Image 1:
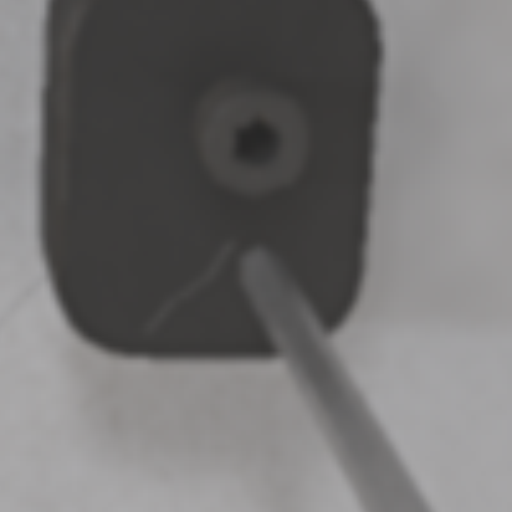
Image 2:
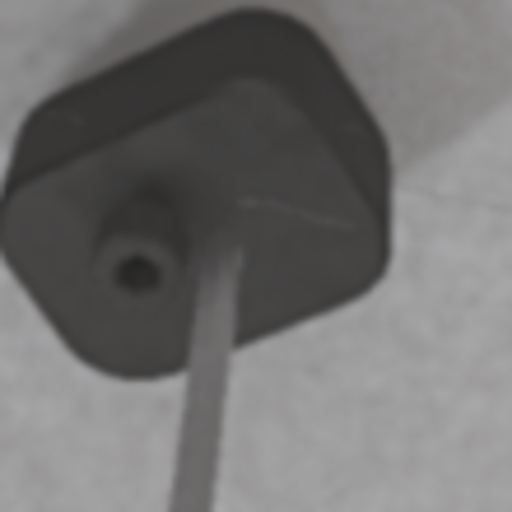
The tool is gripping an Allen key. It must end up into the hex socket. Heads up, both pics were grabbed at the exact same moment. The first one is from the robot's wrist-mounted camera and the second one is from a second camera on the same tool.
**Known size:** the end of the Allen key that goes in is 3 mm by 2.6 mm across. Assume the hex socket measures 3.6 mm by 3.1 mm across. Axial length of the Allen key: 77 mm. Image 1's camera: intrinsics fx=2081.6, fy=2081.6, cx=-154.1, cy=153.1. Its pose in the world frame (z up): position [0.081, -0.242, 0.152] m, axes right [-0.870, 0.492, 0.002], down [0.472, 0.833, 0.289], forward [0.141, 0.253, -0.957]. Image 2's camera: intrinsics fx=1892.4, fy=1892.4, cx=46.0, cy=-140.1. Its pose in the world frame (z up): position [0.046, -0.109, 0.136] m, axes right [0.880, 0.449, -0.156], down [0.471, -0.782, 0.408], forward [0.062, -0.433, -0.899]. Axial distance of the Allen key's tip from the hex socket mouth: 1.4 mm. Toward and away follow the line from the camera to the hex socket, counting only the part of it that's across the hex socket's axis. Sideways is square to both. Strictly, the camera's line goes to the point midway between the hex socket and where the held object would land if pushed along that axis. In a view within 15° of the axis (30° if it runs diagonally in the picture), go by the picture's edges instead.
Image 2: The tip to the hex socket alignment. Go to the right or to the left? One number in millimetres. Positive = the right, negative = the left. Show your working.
Tip at (224, 243), hex socket at (136, 275)
Gap along the axis ≈ 1.4 mm
Pushed straight in, it lands at (226, 232)
Its miss has a component of 82.3 px to the right
Scale that way ≈ 13.23 px/mm
Offset = 82.3 / 13.23 = 6.2 mm
Answer: -6.2

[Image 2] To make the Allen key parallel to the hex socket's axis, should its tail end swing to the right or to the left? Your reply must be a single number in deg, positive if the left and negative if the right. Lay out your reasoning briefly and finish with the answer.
Tip at (224, 243)
20 mm back along its center line: (202, 425)
If it were straight, that would be at (203, 425)
The difference has a component of 0.8 px to the left
At about 15.49 px/mm, that's 0.8 / 15.49 = 0.1 mm
Its tail end leans asin(0.1 / 20) = 0° that way
Answer: 0

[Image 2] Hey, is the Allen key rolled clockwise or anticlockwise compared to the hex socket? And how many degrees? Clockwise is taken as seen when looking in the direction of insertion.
Can't tell exactly from this view: somewhere between 16 deg clockwise and 12 deg anticlockwise. I'd look again from closer, or from another side.

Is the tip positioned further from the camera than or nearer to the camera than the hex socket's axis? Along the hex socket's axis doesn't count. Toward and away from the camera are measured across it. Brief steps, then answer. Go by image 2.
Image 2: tip at (224, 243), hex socket at (136, 275)
Image 1: tip at (258, 266), hex socket at (258, 145)
Let g be the gap along the axis, d the offset away from image 2's camera, and s the offset to the right in image 2
s ≈ 6.2 mm
In image 2 it looks -3.6 mm out along the axis: 0.6 g + 0.8 d - 0.03 s = -3.6
In image 1 it looks 6.9 mm out along the axis: 0.34 g - 0.9 d + 0.26 s = 6.9
Solving: g = 1.4 mm, d = -5.3 mm
Answer: nearer
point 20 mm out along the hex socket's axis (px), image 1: (324, 243)
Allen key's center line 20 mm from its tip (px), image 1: (324, 381)
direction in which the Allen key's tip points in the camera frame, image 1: [0.00, -0.29, 0.96]
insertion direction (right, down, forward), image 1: [0.00, -0.29, 0.96]
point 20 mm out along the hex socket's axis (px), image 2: (102, 455)
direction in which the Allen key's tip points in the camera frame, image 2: [0.16, -0.41, 0.90]
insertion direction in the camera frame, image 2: [0.16, -0.41, 0.90]
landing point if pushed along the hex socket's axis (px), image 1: (254, 259)

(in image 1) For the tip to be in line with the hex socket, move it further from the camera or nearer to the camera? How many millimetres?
nearer, 7.0 mm

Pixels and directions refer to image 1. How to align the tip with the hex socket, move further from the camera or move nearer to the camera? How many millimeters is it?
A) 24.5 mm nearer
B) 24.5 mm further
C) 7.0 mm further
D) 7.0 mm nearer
D
